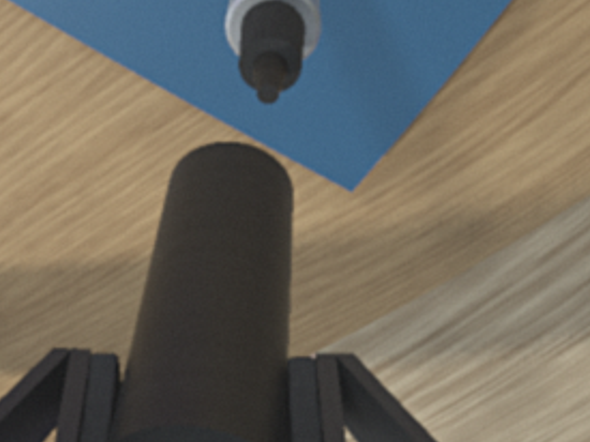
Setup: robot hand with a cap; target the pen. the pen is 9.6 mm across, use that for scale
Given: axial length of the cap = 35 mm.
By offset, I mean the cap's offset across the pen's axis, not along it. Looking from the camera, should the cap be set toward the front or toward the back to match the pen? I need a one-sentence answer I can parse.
It should be set toward the back.
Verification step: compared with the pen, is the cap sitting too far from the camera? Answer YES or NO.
NO
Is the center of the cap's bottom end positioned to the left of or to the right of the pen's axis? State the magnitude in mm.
Left, 3 mm
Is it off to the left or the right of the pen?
left
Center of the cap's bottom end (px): (230, 191)
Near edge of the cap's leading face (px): (235, 139)
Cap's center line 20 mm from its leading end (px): (212, 334)
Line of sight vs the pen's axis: 31°
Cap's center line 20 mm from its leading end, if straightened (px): (212, 334)
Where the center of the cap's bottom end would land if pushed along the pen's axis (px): (246, 67)
